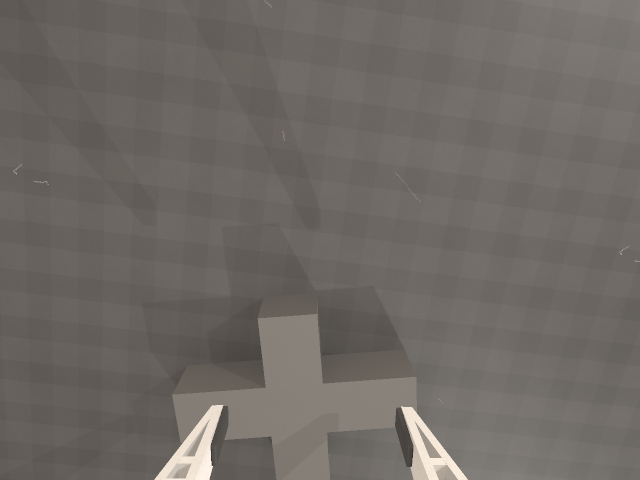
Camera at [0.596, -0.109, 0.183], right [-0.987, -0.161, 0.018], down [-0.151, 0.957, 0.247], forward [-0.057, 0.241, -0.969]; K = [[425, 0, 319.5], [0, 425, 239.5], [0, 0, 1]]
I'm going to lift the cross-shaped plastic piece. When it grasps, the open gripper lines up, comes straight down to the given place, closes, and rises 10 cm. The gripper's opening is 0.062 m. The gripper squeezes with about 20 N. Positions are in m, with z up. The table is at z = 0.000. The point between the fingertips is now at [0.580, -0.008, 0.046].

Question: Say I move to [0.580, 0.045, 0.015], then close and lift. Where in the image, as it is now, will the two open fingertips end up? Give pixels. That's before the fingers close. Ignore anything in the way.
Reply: [227, 467] and [358, 468]

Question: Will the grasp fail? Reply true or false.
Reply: false

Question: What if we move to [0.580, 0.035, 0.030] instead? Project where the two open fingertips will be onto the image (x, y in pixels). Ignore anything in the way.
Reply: [225, 476] and [367, 476]
